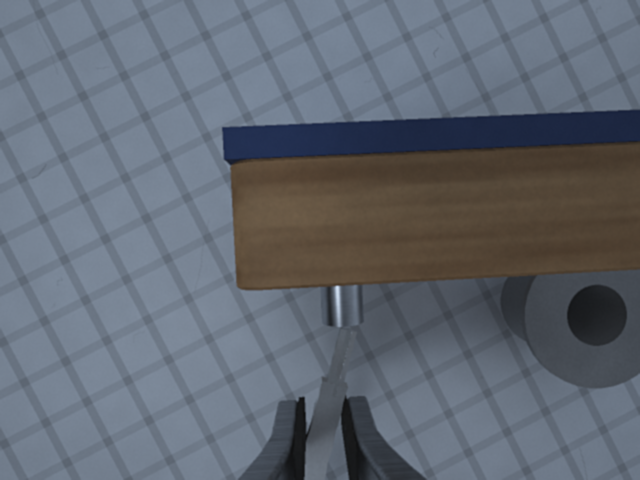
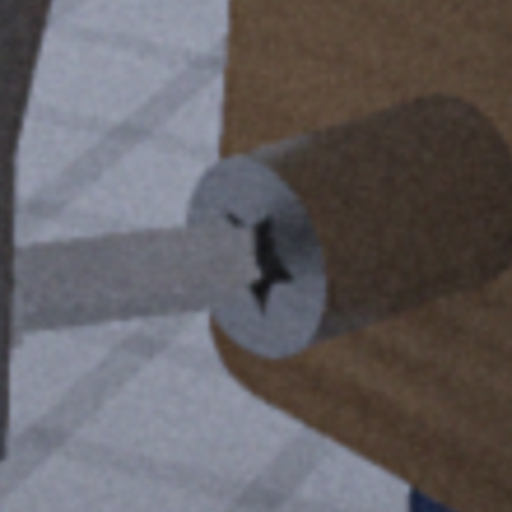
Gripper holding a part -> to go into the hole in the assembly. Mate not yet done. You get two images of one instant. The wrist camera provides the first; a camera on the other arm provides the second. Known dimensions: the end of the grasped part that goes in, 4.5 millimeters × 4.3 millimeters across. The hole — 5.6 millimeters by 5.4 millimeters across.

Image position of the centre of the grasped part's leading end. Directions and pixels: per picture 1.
[348, 329]
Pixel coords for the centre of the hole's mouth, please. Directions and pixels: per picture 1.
[342, 321]
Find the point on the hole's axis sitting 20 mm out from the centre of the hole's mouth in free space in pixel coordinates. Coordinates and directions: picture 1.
[346, 400]
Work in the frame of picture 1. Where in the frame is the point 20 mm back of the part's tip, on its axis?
[328, 407]
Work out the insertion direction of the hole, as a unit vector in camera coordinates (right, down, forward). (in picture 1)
[-0.05, -1.00, -0.01]
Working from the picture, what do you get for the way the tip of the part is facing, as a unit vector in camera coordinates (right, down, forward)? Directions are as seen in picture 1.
[0.25, -0.97, 0.02]
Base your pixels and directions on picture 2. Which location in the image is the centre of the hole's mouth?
[254, 258]
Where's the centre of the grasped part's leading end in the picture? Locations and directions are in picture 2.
[243, 259]
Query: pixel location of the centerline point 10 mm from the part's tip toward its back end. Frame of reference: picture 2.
[63, 281]
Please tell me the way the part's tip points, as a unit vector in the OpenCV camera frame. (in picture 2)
[0.91, -0.13, 0.38]
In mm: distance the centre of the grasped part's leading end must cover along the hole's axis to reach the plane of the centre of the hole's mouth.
1.8 mm
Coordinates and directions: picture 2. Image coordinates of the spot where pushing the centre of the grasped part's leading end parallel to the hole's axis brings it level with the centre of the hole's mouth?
[270, 250]
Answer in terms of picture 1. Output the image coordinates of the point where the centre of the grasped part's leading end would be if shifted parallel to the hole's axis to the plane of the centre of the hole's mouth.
[347, 322]
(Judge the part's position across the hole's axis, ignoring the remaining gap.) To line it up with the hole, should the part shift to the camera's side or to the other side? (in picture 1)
the other side
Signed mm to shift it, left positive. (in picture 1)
1.2 mm
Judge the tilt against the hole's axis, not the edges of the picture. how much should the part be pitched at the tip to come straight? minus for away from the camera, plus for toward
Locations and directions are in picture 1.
+3°
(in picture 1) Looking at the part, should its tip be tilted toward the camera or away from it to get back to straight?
toward
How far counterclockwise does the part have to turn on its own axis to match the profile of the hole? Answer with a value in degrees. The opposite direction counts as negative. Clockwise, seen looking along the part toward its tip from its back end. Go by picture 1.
-1
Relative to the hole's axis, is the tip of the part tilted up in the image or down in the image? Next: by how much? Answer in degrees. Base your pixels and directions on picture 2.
11° down
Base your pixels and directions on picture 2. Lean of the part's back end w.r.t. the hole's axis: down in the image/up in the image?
up
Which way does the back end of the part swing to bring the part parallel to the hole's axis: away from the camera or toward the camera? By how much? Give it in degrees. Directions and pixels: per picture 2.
14° toward
